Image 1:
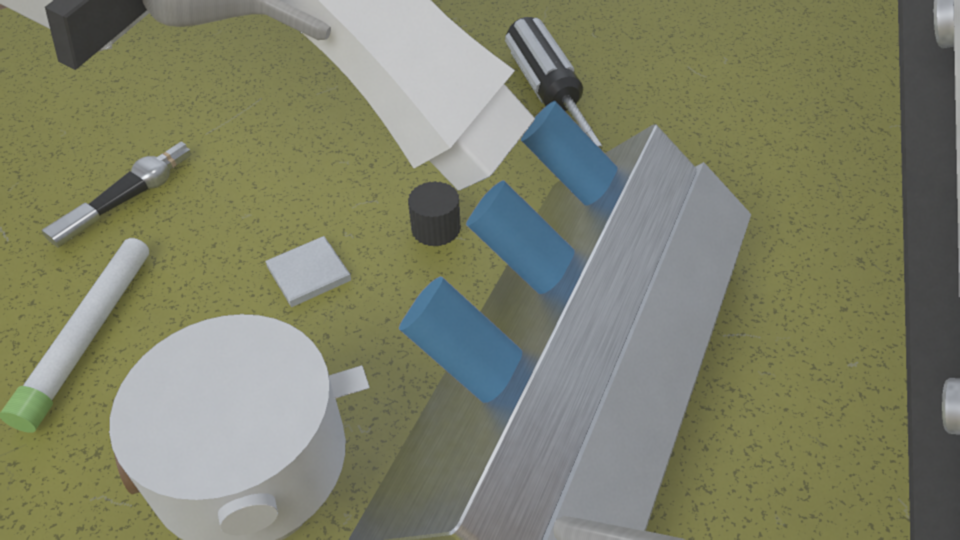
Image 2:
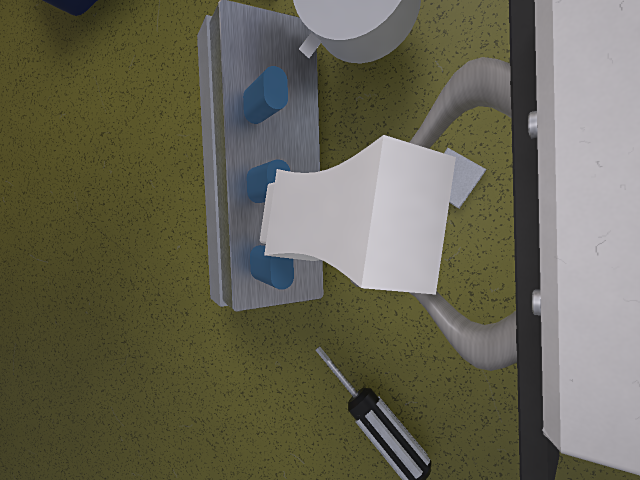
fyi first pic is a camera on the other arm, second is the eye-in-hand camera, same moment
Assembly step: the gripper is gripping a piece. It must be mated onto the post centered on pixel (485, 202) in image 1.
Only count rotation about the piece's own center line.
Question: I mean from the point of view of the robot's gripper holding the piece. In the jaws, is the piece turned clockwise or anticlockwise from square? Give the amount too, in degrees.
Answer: Clockwise, 10.8 deg
